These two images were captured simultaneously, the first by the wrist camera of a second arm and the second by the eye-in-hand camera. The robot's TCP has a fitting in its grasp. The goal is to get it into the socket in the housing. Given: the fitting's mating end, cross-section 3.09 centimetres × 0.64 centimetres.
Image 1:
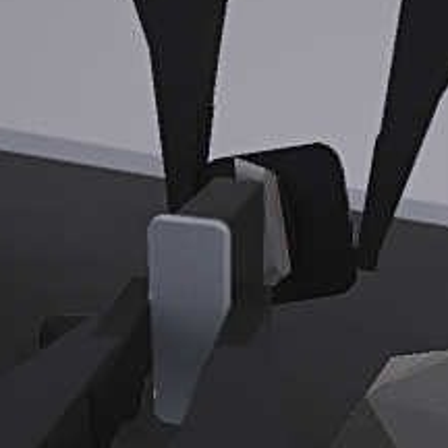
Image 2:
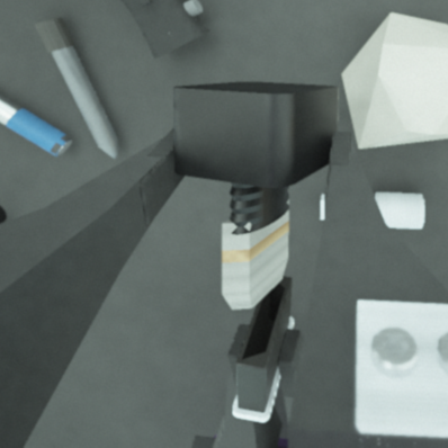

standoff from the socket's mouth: 15 mm
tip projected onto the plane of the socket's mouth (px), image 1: (233, 251)
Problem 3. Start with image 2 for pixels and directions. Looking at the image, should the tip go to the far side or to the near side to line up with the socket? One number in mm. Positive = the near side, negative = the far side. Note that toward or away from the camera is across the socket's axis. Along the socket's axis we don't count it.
-2
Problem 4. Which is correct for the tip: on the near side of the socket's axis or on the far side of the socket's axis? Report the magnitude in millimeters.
near side, 2 mm
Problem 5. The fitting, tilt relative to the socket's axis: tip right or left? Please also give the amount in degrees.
0 degrees
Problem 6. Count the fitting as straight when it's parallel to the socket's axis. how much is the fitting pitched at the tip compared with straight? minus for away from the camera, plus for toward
+23°
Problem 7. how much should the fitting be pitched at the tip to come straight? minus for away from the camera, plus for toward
-23°
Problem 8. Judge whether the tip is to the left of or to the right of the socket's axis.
left
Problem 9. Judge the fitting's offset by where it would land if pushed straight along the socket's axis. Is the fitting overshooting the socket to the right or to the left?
left
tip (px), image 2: (261, 290)
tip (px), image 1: (255, 223)
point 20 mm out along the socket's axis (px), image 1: (267, 226)
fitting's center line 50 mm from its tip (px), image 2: (262, 135)
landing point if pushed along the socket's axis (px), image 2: (260, 321)
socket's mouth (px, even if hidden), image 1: (239, 262)
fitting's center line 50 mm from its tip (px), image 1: (282, 226)
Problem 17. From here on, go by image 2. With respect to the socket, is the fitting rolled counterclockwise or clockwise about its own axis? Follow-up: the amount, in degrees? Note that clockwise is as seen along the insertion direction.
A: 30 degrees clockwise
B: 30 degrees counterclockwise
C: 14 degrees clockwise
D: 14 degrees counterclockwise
C
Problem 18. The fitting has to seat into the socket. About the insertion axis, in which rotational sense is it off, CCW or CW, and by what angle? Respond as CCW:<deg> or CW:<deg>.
CW:14
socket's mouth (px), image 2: (266, 316)
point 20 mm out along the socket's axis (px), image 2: (267, 275)
